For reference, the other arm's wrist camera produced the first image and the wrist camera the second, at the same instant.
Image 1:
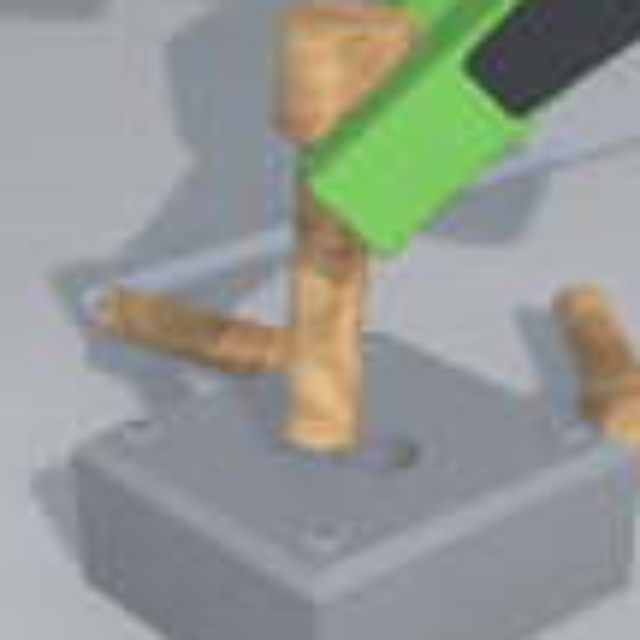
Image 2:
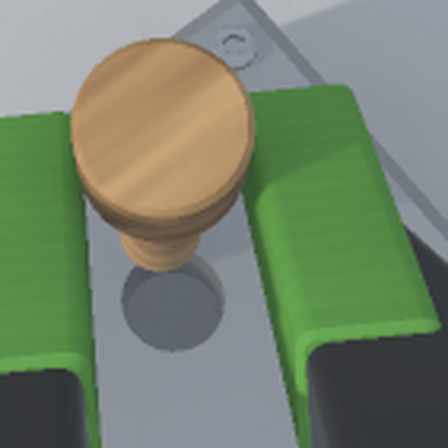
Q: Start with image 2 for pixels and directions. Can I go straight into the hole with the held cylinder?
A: No. Tilt the held cylinder's rear end 5° up in the image, pivoting on its lower end. Move the held cylinder 1 mm right and 6 mm down in the image. Then slide it straight in.

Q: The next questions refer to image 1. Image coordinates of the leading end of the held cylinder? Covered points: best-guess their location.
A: (318,432)

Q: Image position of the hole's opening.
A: (374,452)

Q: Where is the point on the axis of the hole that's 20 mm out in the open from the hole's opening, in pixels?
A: (372,274)

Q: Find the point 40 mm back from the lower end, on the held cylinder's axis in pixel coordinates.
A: (345,54)

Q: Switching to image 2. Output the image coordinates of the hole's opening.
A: (173,300)

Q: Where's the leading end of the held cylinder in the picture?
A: (160,231)

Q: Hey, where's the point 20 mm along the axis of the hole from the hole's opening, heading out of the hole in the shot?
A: (173,250)

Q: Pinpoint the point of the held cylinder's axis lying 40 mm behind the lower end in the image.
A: (162,137)

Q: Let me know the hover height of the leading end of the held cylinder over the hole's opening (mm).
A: 3 mm

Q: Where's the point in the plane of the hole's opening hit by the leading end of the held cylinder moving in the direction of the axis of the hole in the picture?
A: (160,239)

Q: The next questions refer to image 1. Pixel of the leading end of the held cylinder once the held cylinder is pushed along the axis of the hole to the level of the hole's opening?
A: (319,459)
